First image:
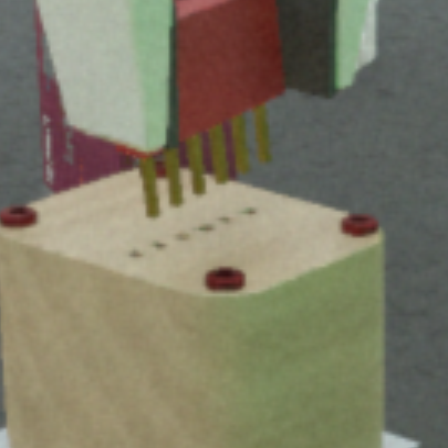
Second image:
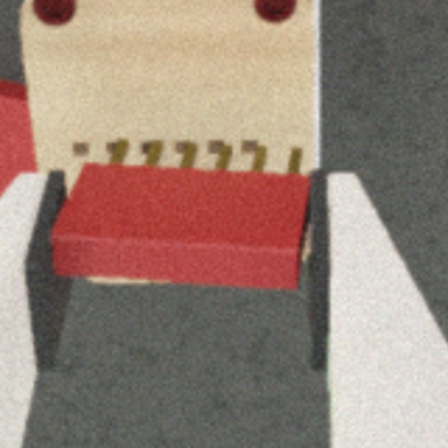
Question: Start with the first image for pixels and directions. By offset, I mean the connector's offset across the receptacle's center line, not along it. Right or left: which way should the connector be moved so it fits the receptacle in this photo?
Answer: left

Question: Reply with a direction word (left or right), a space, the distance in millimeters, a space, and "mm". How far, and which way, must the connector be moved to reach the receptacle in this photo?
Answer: left 2.8 mm

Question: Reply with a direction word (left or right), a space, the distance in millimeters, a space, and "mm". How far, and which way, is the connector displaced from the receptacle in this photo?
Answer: right 2.8 mm

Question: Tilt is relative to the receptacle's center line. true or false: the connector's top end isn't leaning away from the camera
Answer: true

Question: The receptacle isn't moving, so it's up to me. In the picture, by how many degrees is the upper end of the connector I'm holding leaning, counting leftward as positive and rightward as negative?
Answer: 5°

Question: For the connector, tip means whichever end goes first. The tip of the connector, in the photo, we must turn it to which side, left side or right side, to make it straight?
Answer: left

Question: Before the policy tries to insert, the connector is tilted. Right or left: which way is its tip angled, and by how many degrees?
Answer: Right, 5 degrees

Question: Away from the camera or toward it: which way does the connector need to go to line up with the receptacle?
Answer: toward

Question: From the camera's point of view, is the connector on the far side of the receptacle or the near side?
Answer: The far side
